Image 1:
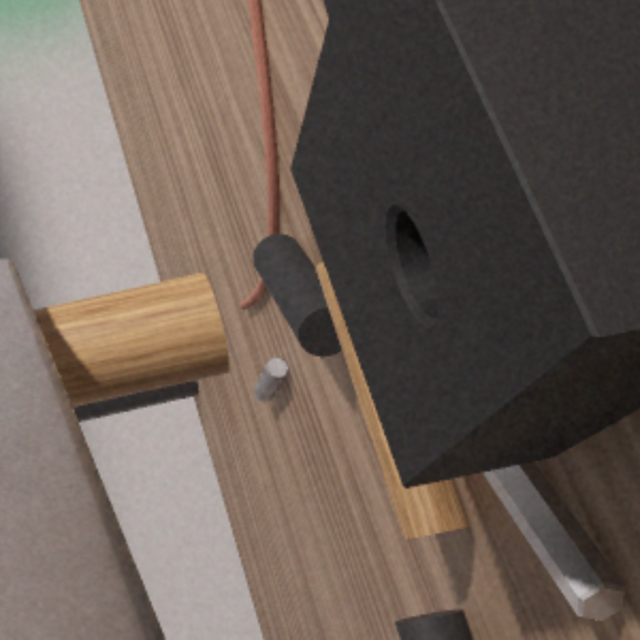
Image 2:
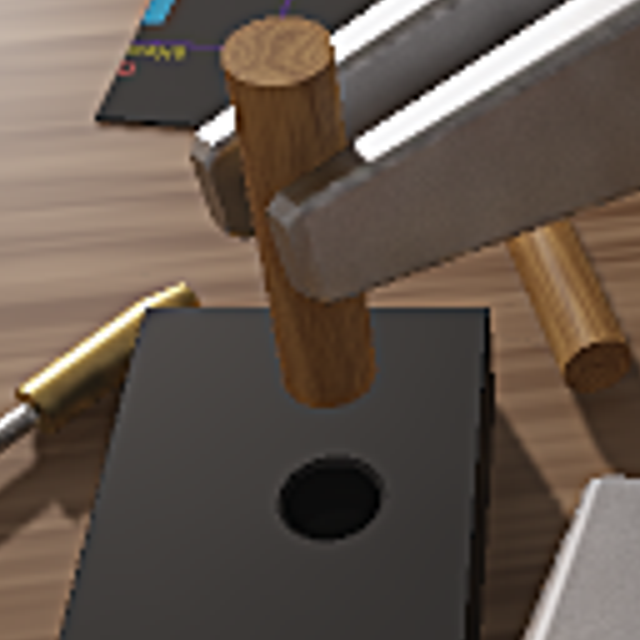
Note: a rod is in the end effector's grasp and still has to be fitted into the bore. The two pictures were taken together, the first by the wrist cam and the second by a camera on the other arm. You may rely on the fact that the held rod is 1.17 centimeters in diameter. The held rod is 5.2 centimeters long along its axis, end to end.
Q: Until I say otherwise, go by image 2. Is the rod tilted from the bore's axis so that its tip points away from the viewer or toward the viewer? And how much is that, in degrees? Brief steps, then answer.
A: If it were straight, the rod would be seen about 42° from end-on
It's seen about 42° from end-on
Its rear end leans 42 - 42 = 0°
=> 0°

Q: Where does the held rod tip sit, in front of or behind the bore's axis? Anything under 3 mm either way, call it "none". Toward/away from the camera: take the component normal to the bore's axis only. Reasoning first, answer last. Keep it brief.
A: Image 2: tip at (329, 373), bore at (332, 498)
Image 1: tip at (215, 322), bore at (410, 265)
Let g be the gap along the axis, d the offset away from image 2's camera, and s the offset to the right in image 2
s ≈ 2.3 mm
In image 2 it looks 15.5 mm out along the axis: 0.62 g + 0.79 d - 0.01 s = 15.5
In image 1 it looks 22.3 mm out along the axis: 0.96 g - 0.25 d - 0.15 s = 22.3
Solving: g = 23.8 mm, d = 0.9 mm
=> none
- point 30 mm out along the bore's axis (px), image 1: (159, 320)
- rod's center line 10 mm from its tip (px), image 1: (130, 340)
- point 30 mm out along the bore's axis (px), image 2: (306, 349)
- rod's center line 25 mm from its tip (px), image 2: (307, 231)
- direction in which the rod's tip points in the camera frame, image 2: [-0.05, 0.72, 0.70]
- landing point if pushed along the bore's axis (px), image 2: (348, 489)
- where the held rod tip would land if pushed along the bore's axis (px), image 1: (419, 277)

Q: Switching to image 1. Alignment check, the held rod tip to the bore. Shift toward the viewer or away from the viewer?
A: away
